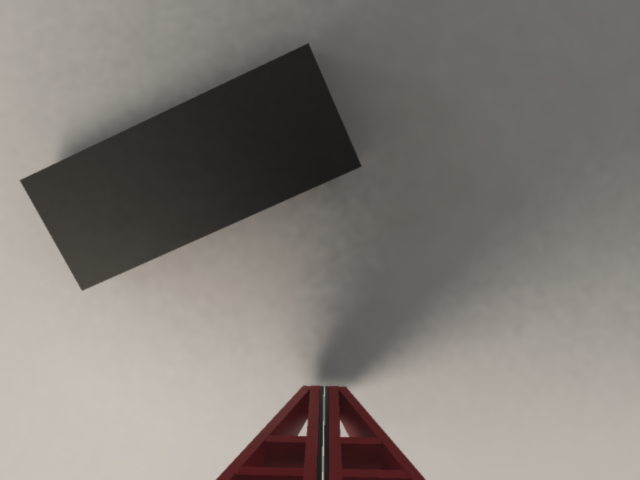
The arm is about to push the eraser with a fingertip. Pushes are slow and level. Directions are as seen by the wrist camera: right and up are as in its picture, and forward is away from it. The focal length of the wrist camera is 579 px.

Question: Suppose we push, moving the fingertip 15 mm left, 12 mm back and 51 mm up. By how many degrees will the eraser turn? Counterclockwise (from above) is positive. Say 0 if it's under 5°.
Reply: 35
